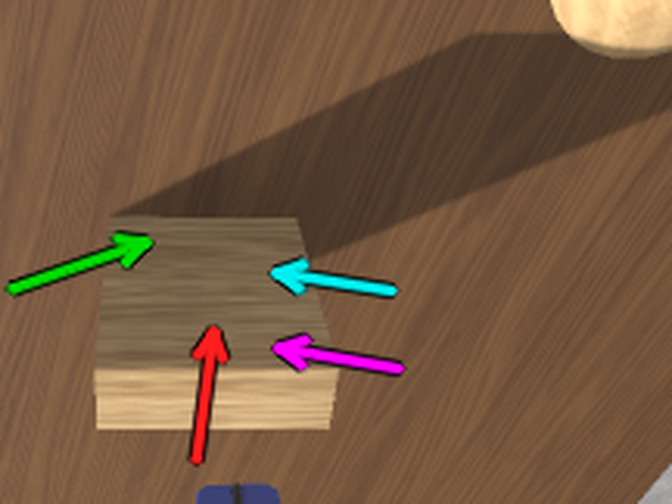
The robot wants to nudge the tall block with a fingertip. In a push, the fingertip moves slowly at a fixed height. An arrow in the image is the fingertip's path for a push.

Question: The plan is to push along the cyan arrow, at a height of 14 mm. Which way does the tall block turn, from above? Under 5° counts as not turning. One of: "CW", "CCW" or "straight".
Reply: straight
